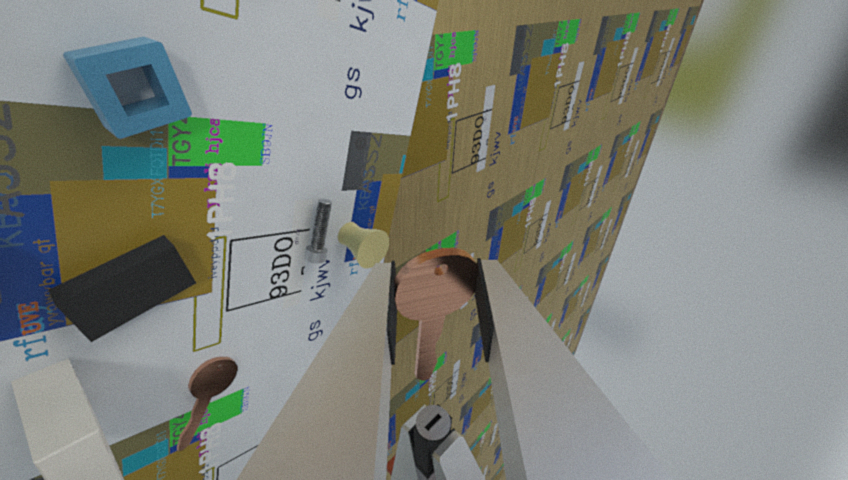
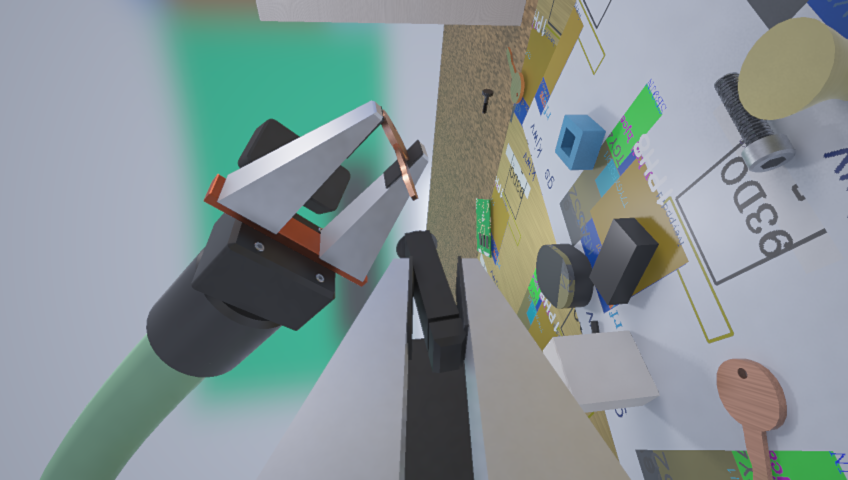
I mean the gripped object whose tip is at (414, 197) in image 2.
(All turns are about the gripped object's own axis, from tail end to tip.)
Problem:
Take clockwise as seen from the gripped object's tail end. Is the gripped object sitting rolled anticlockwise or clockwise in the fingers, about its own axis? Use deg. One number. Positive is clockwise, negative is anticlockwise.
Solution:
-18.1
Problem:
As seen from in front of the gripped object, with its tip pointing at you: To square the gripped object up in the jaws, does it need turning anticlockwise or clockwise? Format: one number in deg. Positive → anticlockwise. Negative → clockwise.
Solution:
+18.1
